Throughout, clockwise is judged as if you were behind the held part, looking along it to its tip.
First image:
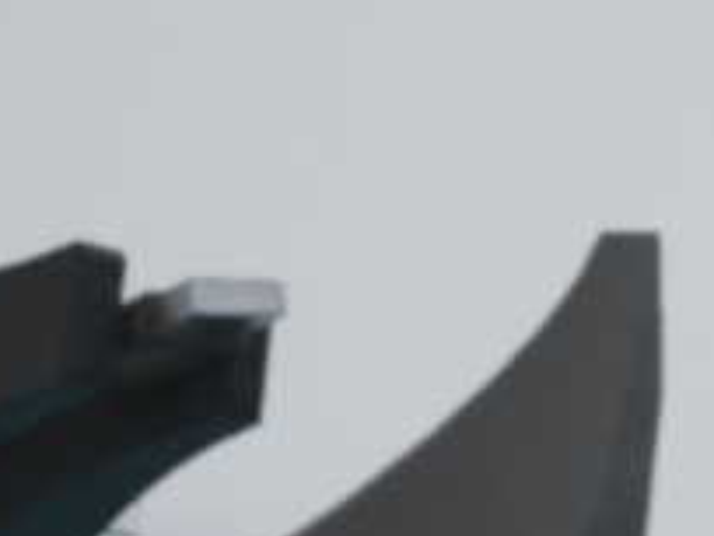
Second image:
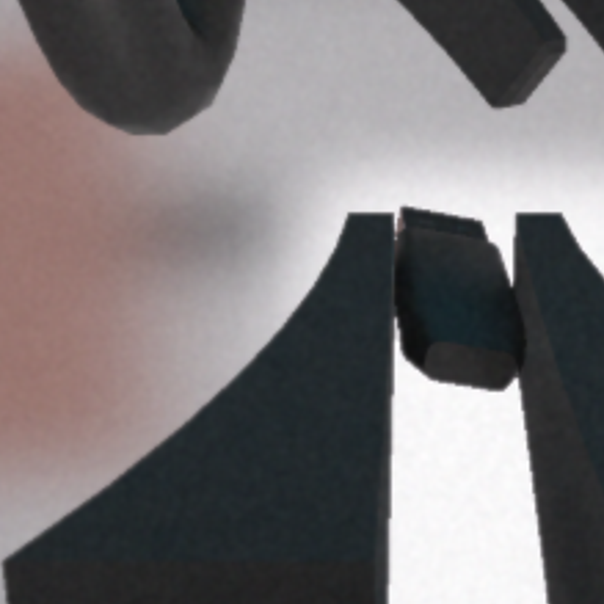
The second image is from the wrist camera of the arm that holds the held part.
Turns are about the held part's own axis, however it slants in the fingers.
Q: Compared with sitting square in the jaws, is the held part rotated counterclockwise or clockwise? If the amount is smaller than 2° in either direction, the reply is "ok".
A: clockwise
